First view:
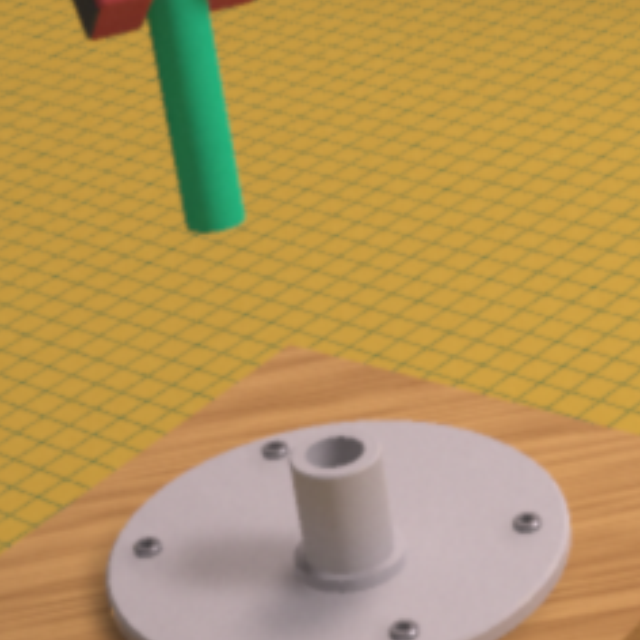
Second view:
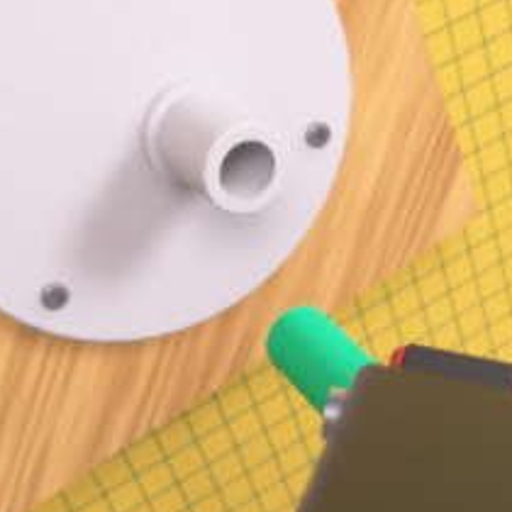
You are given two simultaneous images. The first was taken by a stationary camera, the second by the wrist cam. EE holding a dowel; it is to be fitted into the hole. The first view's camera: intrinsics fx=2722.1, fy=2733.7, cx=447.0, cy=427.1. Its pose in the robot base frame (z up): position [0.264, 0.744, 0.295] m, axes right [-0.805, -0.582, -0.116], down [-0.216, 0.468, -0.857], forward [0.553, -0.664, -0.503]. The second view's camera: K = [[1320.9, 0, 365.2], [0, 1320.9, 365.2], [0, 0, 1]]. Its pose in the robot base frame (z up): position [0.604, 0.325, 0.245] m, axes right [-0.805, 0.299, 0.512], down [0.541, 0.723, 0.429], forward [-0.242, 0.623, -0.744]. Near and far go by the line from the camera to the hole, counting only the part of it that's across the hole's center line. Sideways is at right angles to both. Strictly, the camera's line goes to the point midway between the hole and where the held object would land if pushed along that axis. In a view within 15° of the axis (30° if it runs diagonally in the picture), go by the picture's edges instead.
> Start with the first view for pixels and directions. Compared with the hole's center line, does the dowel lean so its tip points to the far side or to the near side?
near side

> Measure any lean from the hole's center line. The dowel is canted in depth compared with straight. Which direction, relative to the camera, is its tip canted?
Toward the camera

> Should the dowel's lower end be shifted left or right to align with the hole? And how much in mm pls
14 mm right

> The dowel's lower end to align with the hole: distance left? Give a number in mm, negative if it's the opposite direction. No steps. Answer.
-14

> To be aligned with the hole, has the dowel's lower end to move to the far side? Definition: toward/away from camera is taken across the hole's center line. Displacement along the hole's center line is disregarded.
no

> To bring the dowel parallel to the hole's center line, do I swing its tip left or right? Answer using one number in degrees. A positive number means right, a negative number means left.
0
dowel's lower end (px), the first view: x=215, y=222
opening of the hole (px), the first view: x=334, y=452
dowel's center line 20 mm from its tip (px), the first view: x=195, y=111
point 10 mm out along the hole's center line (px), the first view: x=326, y=403
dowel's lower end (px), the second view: x=299, y=339
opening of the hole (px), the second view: x=247, y=170
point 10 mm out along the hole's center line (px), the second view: x=274, y=189
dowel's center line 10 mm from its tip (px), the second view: x=327, y=367
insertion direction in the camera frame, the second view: [-0.51, -0.43, 0.74]
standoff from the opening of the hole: 44 mm
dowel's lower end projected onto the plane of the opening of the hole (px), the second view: x=177, y=233
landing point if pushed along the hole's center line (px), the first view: x=254, y=441
